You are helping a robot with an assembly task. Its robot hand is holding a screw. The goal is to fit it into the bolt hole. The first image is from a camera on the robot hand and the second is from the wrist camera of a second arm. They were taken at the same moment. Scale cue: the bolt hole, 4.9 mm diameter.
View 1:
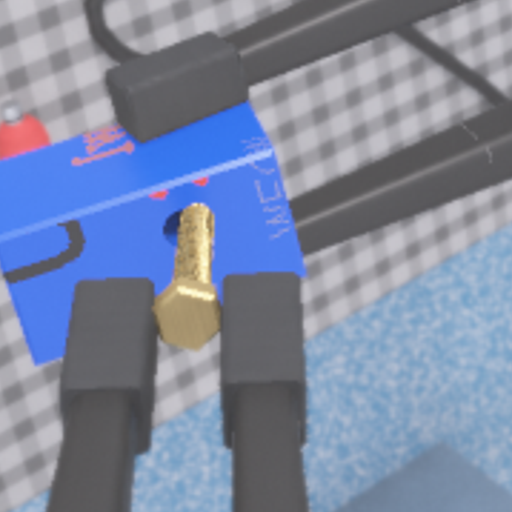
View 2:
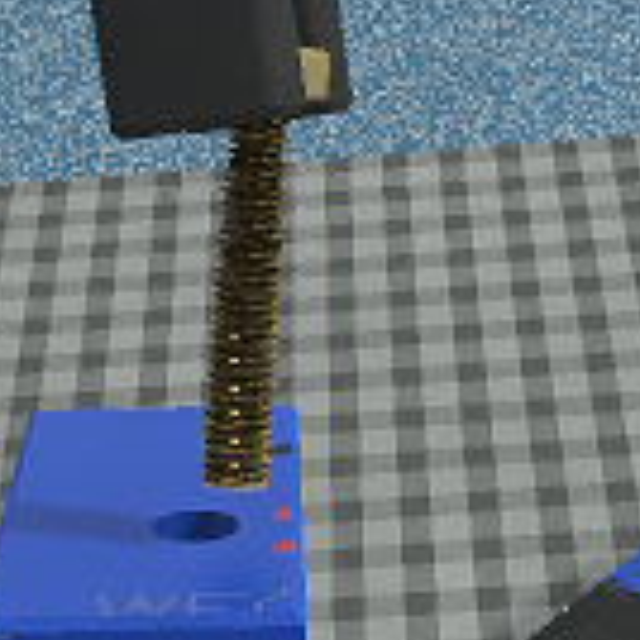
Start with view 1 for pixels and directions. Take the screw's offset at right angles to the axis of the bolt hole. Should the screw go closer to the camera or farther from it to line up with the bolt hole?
Farther
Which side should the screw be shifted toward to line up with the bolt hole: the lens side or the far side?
the far side
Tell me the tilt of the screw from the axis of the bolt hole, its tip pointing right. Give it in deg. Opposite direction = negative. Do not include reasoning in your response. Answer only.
10.4
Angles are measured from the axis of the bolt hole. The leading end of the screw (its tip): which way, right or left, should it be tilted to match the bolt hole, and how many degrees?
Left, 10.4°
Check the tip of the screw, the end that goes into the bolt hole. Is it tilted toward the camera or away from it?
Away from it
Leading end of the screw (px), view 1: (197, 219)
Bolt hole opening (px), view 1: (184, 228)
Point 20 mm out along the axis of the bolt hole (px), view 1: (215, 314)
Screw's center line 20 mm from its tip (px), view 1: (189, 300)
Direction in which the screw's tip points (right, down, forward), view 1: [-0.04, -0.26, 0.96]
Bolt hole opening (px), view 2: (195, 526)
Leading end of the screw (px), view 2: (233, 484)
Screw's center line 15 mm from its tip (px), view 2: (252, 215)
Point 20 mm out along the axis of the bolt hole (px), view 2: (185, 183)
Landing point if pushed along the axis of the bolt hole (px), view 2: (235, 536)
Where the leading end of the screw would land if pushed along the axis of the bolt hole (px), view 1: (193, 207)
